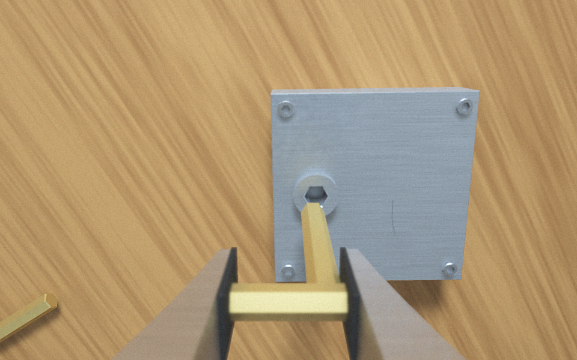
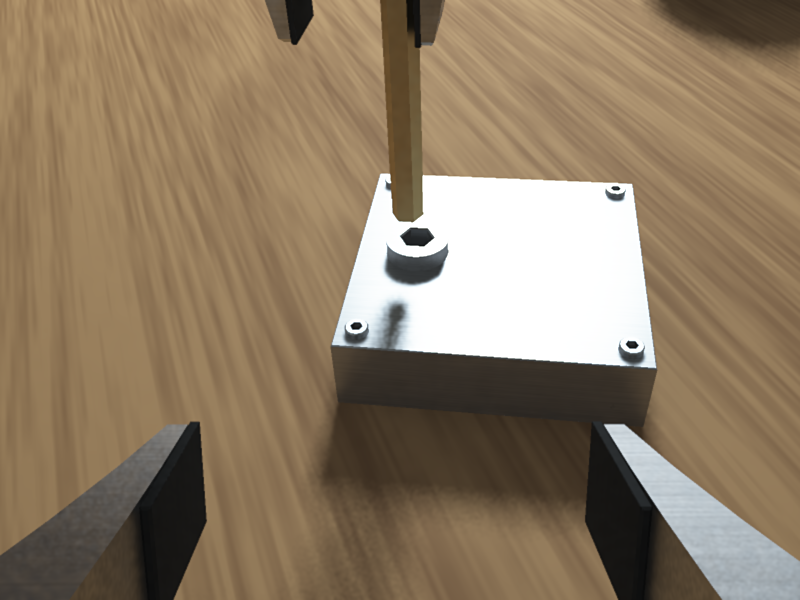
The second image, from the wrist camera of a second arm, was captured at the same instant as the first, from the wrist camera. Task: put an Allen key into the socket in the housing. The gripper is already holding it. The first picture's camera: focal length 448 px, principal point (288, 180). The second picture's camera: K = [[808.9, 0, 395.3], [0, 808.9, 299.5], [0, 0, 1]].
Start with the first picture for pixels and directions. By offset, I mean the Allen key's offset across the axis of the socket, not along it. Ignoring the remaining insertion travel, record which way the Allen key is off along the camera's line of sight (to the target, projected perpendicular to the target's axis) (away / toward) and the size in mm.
Away, 3 mm

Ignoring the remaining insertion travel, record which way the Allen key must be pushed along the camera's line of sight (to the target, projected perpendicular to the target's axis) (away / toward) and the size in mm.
Toward, 3 mm

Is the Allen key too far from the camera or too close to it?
Too far from the camera, by 3 mm.

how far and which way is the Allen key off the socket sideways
2 mm left

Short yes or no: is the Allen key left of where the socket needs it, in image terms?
Yes

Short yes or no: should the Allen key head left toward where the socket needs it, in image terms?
No
